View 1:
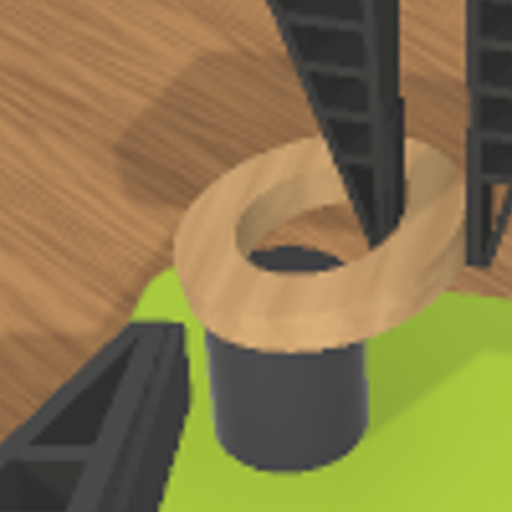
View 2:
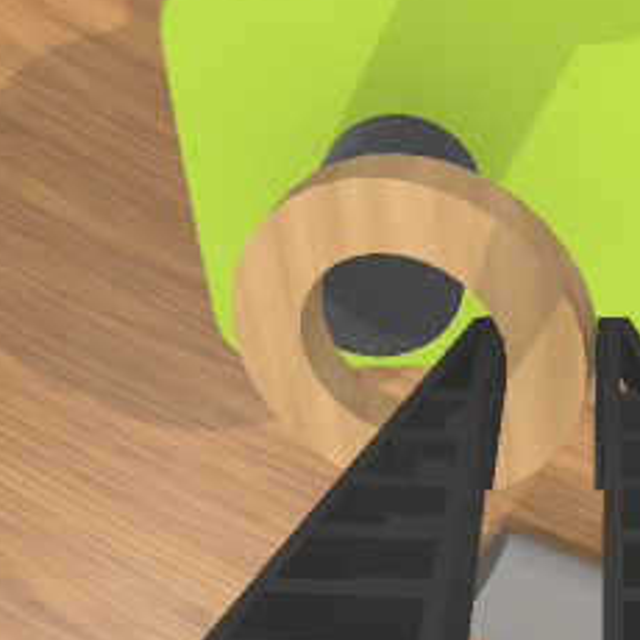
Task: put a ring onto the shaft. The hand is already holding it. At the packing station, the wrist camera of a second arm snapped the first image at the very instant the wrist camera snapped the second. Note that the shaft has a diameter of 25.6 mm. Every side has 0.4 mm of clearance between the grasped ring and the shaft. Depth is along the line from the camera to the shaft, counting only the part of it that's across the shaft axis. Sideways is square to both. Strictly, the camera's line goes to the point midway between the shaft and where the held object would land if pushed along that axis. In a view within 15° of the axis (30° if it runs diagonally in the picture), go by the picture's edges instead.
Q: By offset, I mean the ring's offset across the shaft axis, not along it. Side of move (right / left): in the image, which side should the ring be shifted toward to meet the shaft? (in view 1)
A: Left

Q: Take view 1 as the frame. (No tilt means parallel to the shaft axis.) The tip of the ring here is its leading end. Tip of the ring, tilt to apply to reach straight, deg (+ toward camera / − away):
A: -3°

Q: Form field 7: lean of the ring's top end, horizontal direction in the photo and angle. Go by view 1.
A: Left, 10°

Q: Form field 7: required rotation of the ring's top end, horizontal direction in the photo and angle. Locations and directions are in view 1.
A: Right, 10°

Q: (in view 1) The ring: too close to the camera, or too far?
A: Too close

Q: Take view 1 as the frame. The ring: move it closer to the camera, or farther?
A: Farther

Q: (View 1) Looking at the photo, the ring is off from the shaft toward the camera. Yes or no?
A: Yes
